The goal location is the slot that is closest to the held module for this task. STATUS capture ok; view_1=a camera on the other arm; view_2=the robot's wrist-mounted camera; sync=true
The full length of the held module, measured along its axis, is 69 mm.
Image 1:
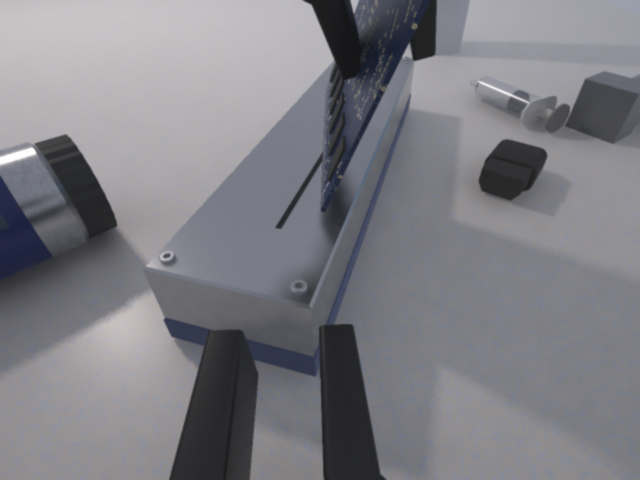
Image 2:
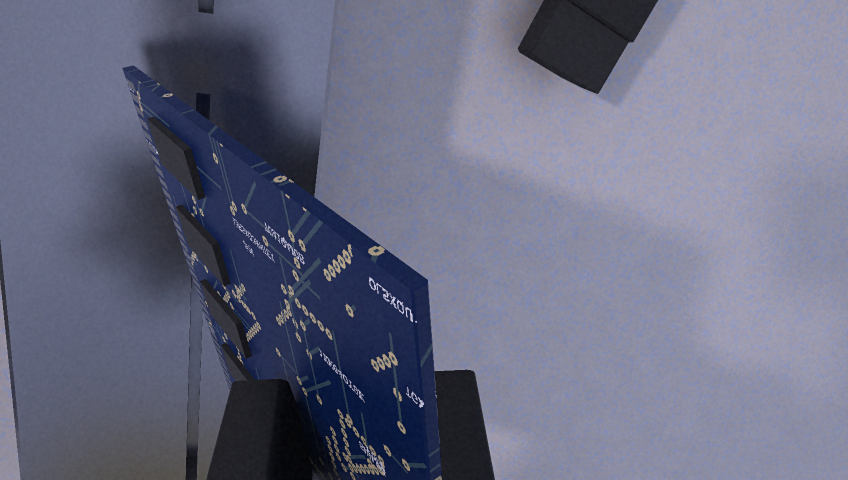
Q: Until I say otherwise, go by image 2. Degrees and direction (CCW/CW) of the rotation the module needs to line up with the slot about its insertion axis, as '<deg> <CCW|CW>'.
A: 17 CW
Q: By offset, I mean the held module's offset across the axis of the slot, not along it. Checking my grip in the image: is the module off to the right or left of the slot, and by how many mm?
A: Right, 1.2 mm
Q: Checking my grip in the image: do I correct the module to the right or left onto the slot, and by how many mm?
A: Left, 1.2 mm
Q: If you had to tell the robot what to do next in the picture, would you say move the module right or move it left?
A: I'd say move it left.
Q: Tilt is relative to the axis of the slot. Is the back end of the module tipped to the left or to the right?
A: right
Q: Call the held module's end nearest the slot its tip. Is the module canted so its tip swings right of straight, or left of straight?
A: Left
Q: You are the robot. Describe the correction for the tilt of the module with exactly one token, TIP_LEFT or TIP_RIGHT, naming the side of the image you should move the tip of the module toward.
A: TIP_RIGHT
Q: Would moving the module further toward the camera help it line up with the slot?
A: No
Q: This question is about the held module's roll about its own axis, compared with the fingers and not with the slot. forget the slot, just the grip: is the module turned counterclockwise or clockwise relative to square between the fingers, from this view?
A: counterclockwise
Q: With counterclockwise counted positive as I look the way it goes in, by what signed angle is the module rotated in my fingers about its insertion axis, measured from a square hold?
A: 2°
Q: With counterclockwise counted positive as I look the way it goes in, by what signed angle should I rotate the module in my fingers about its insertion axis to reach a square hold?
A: -2°
